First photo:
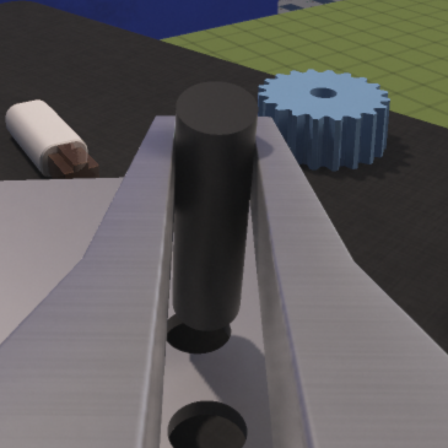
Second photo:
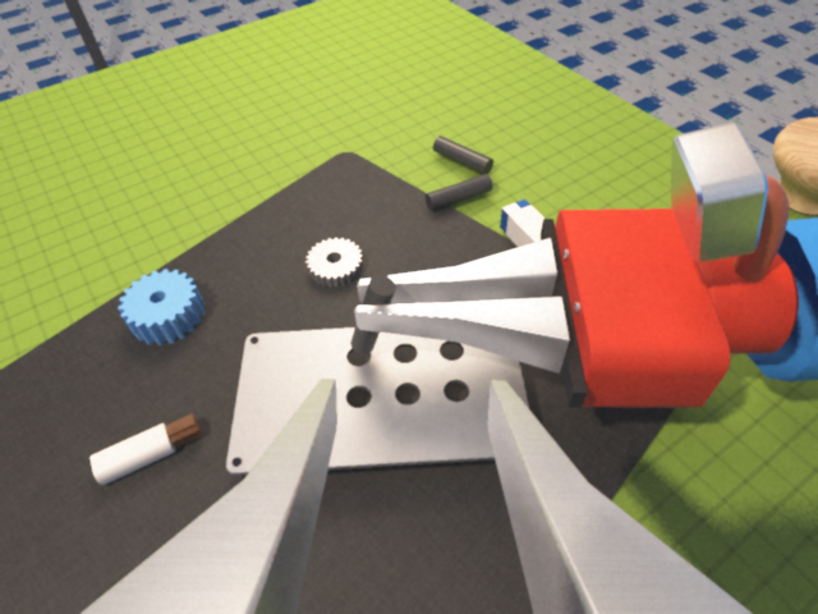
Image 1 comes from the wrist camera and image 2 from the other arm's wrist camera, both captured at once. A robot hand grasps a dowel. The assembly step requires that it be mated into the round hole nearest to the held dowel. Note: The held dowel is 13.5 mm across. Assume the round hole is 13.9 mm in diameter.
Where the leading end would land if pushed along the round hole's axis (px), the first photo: (205, 339)
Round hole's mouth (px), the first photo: (197, 330)
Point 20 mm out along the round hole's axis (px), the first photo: (198, 244)
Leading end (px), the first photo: (206, 301)
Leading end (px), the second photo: (362, 344)
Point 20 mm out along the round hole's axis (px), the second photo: (355, 334)
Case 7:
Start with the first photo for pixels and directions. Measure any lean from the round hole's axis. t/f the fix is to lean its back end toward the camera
false
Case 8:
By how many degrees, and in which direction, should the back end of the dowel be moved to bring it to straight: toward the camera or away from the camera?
16°, away from the camera
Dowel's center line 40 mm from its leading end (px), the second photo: (378, 298)
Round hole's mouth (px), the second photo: (358, 356)
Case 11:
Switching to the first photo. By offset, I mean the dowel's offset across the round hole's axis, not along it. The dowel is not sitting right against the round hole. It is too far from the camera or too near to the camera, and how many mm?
Too near to the camera, by 2.7 mm.
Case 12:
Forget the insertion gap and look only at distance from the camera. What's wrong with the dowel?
Too close to the camera.
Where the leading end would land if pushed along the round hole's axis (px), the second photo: (363, 353)
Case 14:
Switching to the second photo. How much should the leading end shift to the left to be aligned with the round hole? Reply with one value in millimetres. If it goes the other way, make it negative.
3.0
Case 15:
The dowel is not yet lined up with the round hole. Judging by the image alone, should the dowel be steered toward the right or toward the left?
Toward the left
